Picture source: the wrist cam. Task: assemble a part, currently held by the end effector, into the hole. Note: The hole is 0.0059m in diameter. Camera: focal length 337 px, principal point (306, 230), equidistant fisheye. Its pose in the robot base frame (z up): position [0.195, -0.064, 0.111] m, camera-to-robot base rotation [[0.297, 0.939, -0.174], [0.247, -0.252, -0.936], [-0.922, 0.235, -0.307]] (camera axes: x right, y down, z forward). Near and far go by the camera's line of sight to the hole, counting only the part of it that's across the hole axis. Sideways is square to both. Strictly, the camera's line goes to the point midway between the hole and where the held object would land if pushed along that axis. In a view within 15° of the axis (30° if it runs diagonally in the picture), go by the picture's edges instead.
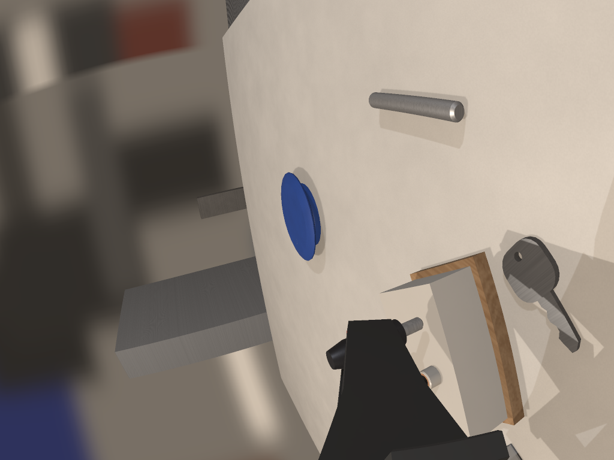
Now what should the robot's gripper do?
Move the part 0.024 m toward the bottom of the picture and 0.019 m to the far side. Then slide it straight in.
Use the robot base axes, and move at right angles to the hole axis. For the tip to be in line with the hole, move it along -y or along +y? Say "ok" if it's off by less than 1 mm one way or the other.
-y
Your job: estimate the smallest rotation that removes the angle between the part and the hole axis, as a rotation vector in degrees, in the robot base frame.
[0, 0, 0]
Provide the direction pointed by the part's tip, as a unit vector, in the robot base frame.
[0.00, 0.00, -1.00]
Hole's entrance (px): (424, 381)
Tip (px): (420, 322)
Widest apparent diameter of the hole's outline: 13 px
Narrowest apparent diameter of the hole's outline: 6 px
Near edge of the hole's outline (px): (427, 380)
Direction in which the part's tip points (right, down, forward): [0.92, -0.24, 0.31]
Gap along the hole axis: 0.000 m
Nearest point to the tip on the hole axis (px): (423, 381)
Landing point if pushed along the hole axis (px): (420, 322)
